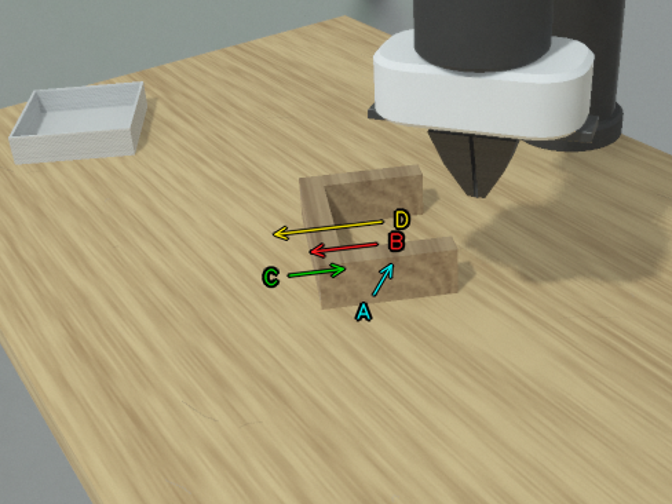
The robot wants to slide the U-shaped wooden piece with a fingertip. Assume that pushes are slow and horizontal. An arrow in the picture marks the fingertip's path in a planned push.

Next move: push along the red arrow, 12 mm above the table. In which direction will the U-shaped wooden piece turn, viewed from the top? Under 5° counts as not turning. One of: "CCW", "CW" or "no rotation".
CW
